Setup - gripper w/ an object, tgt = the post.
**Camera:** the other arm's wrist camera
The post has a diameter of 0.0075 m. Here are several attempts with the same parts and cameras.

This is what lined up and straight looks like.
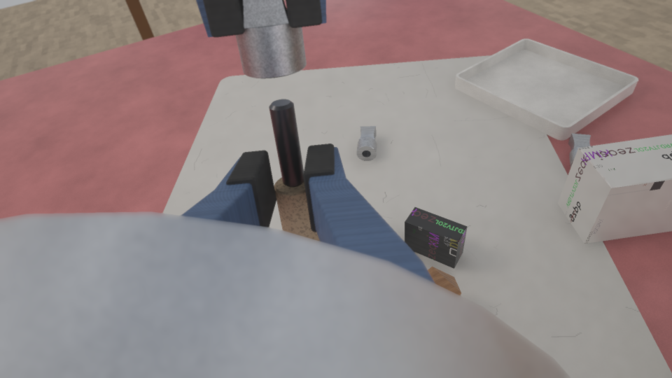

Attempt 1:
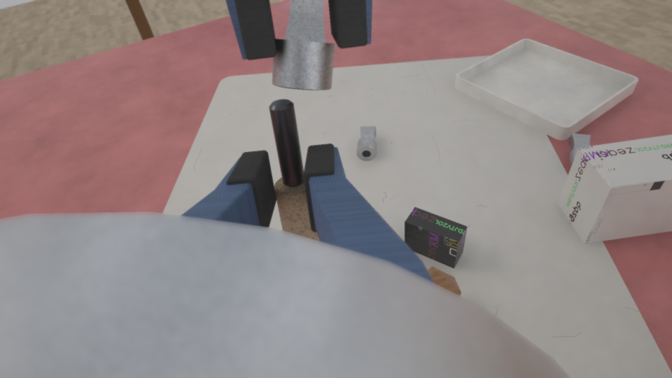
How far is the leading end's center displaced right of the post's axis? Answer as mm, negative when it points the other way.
7.0
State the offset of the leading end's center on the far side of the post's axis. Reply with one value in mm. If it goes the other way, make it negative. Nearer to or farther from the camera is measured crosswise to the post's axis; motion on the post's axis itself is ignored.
4.0
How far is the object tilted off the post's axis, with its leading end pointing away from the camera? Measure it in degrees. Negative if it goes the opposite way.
-12
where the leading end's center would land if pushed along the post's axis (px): (303, 94)
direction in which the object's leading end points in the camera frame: [-0.08, 0.94, 0.33]
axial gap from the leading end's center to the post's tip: 2.7 mm

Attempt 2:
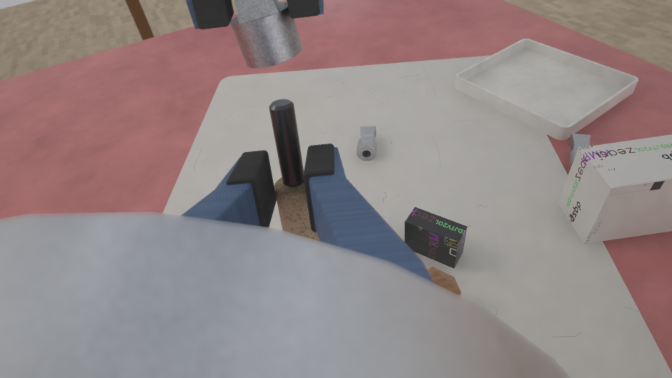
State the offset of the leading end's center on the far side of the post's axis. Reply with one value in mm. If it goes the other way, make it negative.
10.5
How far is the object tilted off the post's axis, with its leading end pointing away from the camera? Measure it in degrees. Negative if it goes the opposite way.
1
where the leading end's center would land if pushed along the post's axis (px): (280, 90)
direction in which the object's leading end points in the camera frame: [0.25, 0.79, 0.56]
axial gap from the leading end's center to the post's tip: 10.8 mm

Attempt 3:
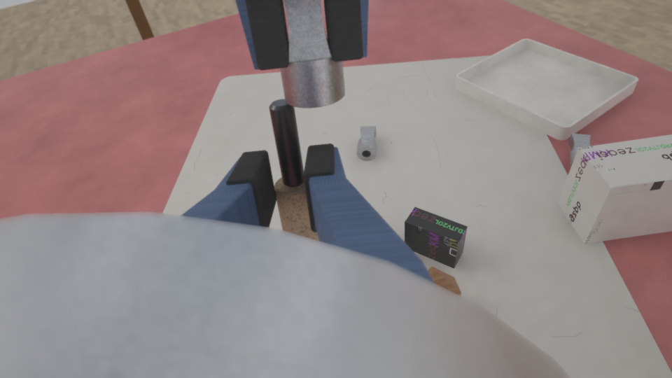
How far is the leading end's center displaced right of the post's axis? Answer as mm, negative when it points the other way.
10.4
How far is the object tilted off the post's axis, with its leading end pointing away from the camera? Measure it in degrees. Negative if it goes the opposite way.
0
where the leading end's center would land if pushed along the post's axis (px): (315, 98)
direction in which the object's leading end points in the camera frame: [0.09, 0.84, 0.54]
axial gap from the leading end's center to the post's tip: 0.6 mm

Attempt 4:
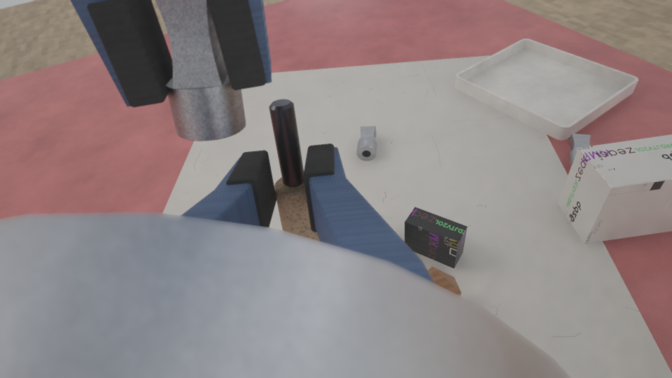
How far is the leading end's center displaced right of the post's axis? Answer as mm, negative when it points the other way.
-20.1
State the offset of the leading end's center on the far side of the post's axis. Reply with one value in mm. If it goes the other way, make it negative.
-12.1
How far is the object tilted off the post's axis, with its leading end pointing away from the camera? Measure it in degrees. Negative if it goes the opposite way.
-2
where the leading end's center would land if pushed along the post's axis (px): (212, 131)
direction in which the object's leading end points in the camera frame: [0.03, 0.87, 0.49]
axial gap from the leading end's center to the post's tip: 0.8 mm

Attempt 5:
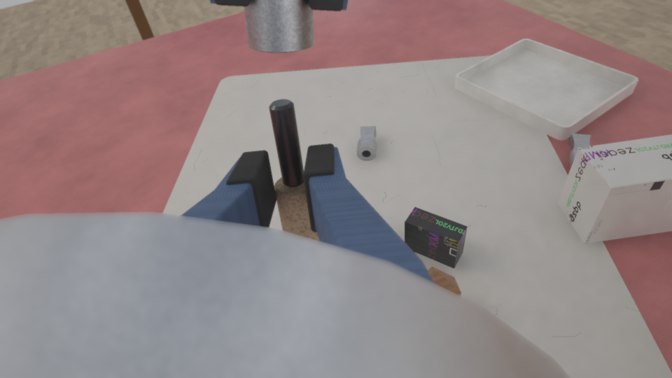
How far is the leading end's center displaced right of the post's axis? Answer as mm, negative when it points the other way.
2.7
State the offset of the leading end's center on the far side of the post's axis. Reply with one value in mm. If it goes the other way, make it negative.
-0.8
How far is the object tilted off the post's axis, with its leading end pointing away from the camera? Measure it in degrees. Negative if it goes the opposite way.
-1
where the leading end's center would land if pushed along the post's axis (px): (290, 102)
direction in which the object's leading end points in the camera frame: [0.00, 0.86, 0.51]
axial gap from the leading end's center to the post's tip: 16.5 mm

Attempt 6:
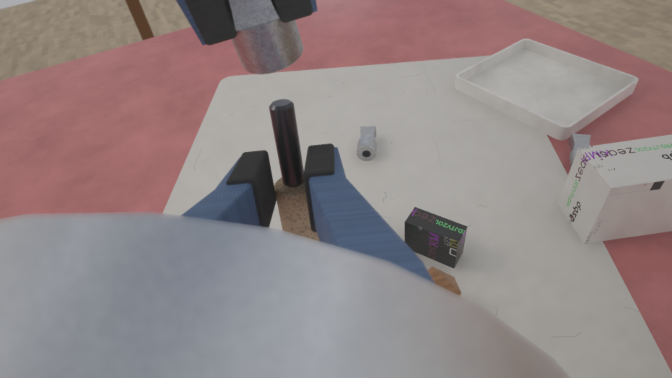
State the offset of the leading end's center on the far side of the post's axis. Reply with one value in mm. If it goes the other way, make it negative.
1.2
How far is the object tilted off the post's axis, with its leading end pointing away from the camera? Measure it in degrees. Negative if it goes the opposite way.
13
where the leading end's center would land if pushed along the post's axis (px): (280, 101)
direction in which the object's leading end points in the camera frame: [0.22, 0.65, 0.73]
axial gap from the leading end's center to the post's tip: 13.4 mm

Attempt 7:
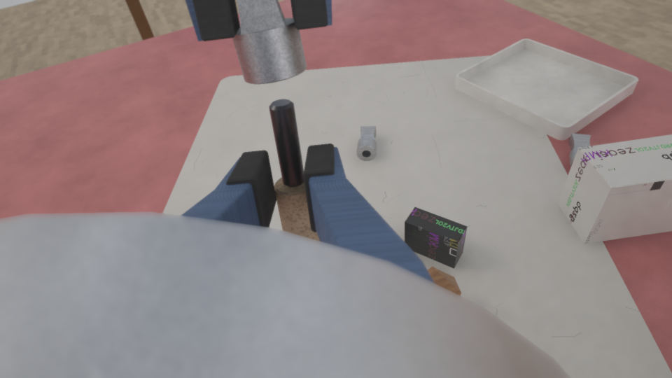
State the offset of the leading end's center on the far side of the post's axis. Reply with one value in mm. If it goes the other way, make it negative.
-1.4
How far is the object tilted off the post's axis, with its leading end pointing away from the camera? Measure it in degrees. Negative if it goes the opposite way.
-3
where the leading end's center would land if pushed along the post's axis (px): (281, 104)
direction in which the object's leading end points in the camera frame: [0.17, 0.85, 0.50]
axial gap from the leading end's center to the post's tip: 9.1 mm
